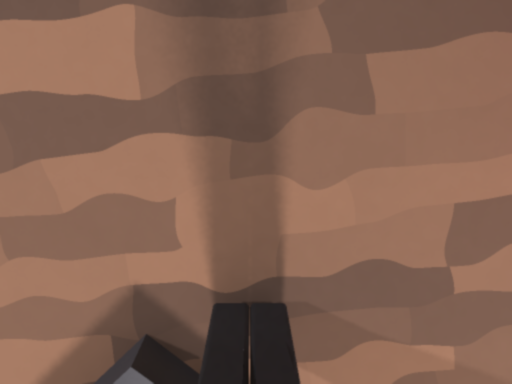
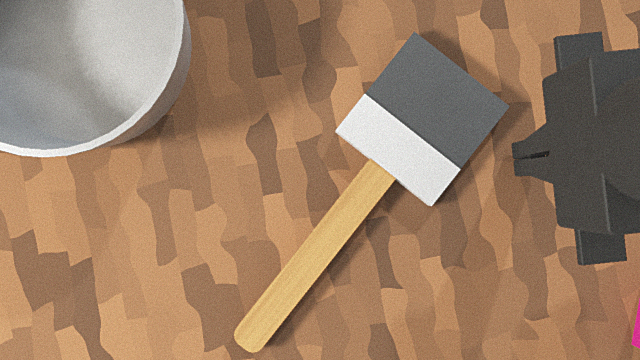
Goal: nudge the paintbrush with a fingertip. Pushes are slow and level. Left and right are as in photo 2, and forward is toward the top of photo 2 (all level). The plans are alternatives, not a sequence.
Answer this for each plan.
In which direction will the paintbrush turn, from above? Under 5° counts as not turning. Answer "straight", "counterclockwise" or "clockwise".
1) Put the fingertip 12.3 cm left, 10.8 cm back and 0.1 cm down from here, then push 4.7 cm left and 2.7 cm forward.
clockwise
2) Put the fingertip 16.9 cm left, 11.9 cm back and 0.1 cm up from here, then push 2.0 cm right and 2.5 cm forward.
straight
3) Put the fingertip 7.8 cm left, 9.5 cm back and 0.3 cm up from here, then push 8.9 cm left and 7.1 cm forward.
clockwise
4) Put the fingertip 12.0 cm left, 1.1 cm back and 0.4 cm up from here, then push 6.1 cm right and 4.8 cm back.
counterclockwise
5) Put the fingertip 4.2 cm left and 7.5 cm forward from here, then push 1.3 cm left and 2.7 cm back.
straight
